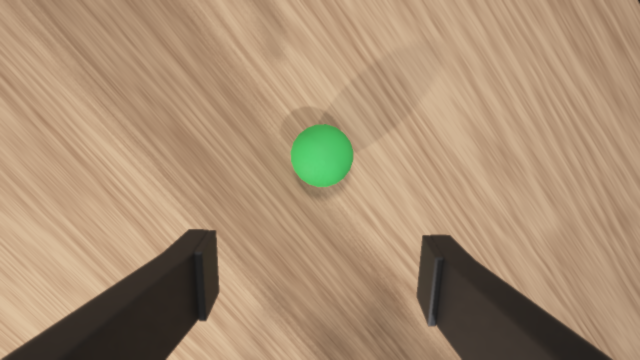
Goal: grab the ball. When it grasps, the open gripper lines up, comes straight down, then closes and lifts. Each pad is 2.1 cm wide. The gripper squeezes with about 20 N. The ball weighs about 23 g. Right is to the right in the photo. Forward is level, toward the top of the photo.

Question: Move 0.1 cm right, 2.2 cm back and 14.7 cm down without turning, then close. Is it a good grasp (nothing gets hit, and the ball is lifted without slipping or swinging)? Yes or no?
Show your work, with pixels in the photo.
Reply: Open fingertips: [277, 188] and [368, 191]
Their height above the table: 2.9 cm
Way in: clear.
The fingers overlap it by 1.0 cm from their tips.
They meet a corner or a slope.
That's too steep for friction to hold.
Answer: No

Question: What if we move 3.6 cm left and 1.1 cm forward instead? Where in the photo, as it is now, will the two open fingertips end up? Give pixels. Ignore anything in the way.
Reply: [94, 226] and [299, 231]

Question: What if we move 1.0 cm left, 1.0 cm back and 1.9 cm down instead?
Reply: [205, 261] and [376, 265]
